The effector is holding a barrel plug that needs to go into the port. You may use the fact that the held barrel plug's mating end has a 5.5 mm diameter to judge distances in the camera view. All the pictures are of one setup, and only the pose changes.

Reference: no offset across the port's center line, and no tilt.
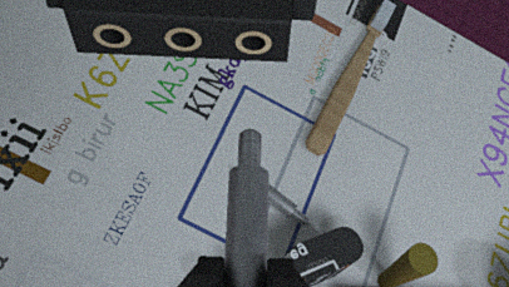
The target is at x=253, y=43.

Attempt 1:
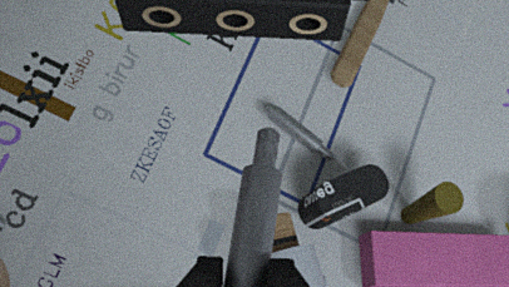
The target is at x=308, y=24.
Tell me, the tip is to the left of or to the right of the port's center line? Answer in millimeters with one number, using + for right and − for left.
-8.9
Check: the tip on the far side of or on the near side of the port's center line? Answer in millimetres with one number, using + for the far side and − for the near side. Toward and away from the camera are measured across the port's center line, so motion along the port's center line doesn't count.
2.2
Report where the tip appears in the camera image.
x=269, y=131
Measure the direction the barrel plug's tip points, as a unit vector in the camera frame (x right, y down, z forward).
[0.13, -0.91, 0.39]

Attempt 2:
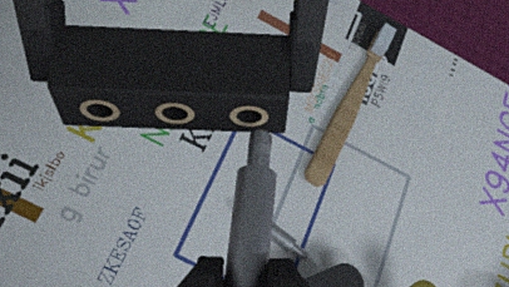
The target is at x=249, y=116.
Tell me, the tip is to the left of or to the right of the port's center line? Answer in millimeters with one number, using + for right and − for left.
3.0
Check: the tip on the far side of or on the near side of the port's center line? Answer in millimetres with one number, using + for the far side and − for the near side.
0.0
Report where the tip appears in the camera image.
x=261, y=133
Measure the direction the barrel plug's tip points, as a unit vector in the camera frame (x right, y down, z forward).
[0.08, -0.90, 0.43]

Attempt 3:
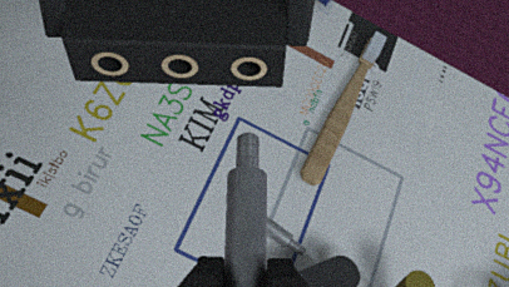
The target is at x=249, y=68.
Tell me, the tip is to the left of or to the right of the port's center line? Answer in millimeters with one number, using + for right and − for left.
0.0
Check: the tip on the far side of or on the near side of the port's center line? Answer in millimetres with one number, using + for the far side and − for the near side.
-2.4
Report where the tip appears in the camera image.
x=247, y=136
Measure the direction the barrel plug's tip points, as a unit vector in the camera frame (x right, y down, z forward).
[-0.01, -0.88, 0.47]

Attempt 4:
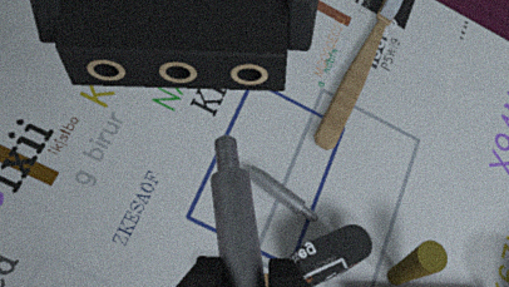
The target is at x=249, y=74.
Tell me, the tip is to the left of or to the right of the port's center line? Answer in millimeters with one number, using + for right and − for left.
-5.4
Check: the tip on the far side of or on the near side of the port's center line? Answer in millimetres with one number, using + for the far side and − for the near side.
1.4
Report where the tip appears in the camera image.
x=224, y=139
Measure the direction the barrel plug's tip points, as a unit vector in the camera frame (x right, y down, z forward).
[-0.15, -0.86, 0.48]

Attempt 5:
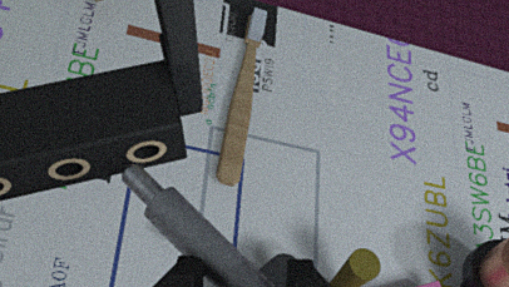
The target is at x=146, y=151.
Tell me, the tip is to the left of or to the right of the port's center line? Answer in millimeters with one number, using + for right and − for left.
-5.0
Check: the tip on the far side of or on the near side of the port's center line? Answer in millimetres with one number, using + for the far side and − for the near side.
0.5
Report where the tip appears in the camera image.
x=128, y=170
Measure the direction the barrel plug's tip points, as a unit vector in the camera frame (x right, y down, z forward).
[-0.71, -0.66, 0.26]

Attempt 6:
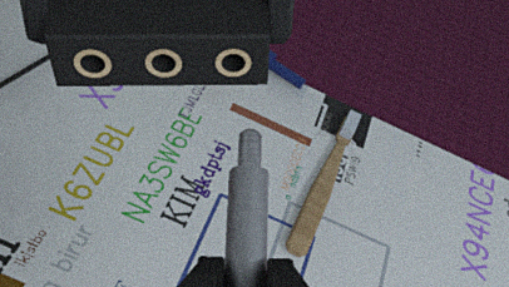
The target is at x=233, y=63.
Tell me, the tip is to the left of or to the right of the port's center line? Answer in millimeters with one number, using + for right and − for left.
3.3
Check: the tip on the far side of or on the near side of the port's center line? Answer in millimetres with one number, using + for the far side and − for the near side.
1.3
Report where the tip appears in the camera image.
x=250, y=132
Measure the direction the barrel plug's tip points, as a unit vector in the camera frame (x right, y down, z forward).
[0.01, -0.90, 0.43]

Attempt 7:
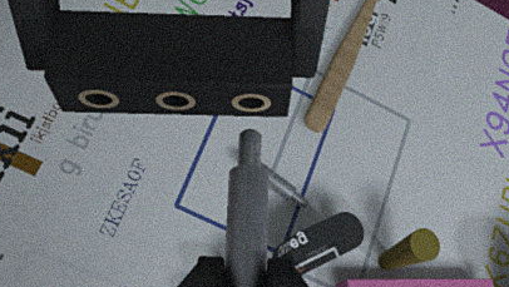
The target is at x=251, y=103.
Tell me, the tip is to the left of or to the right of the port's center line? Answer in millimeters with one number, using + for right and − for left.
-0.2
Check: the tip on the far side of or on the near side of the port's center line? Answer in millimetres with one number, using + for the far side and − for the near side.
3.6
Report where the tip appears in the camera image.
x=250, y=132
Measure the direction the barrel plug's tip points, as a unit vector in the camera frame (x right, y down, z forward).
[0.01, -0.90, 0.43]
